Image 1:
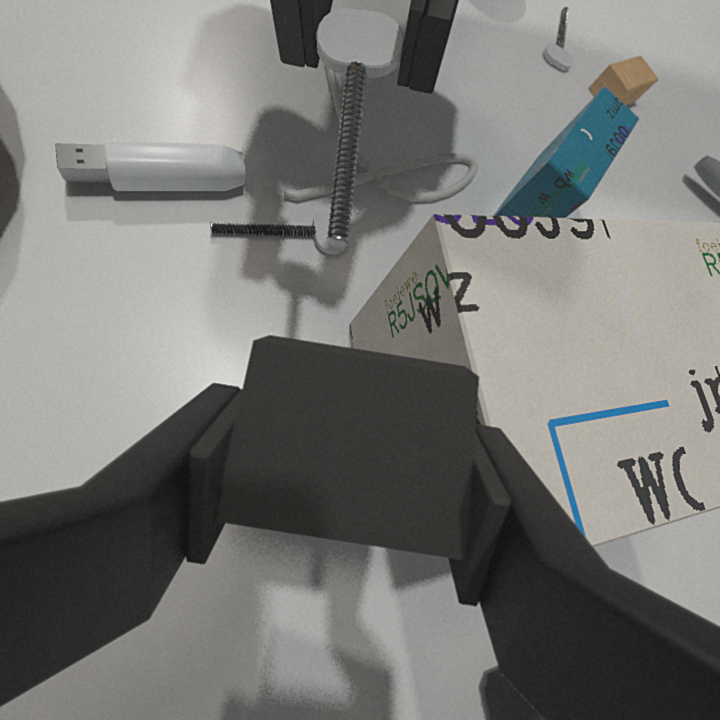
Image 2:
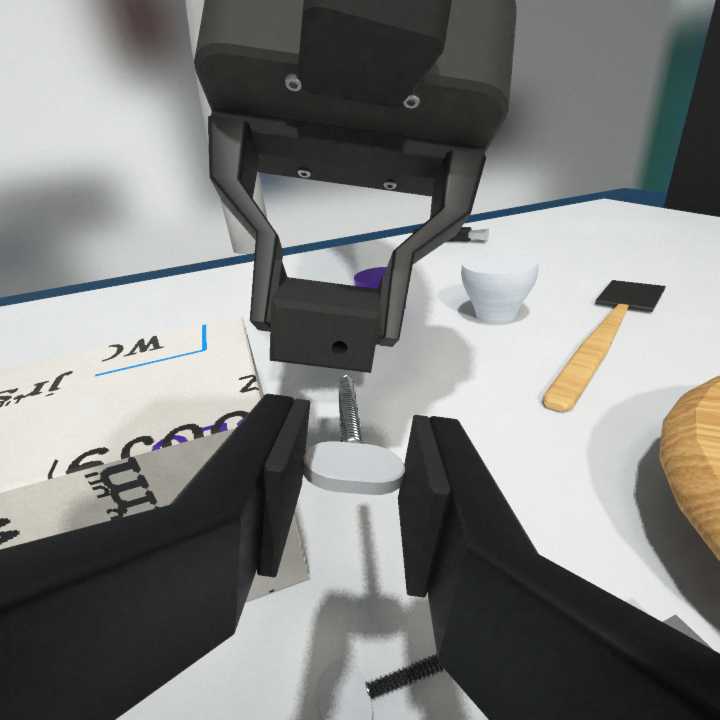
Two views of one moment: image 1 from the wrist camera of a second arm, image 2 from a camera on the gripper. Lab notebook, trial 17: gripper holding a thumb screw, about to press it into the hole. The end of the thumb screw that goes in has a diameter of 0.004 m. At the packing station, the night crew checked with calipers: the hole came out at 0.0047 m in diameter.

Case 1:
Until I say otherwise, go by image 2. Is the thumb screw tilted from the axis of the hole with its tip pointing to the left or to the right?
Left

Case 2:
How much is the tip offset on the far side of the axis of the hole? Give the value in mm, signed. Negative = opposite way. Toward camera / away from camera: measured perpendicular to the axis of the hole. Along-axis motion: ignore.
-0.8

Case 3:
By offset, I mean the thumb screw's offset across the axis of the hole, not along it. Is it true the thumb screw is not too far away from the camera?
Yes

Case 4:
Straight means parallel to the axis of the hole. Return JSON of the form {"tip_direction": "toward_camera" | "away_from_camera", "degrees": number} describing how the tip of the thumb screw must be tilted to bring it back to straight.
{"tip_direction": "toward_camera", "degrees": 9}

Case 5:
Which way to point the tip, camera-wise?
Toward the camera.
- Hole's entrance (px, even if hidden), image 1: (331, 363)
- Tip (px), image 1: (337, 243)
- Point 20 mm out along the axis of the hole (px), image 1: (350, 256)
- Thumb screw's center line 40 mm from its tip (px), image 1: (360, 35)
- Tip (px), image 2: (346, 382)
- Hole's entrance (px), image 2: (339, 348)
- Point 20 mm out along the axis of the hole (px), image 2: (335, 380)
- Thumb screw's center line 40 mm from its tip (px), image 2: (354, 470)
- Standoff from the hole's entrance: 21.7 mm
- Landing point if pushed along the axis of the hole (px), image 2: (348, 346)
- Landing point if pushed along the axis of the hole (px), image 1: (315, 360)

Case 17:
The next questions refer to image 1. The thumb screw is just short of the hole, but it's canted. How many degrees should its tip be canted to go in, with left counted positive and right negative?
+3°

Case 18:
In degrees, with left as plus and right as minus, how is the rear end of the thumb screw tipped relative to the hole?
+3°

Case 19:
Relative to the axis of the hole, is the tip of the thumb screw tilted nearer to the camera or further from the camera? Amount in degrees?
Further, 9°

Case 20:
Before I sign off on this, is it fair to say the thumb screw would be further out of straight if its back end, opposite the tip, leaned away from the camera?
No
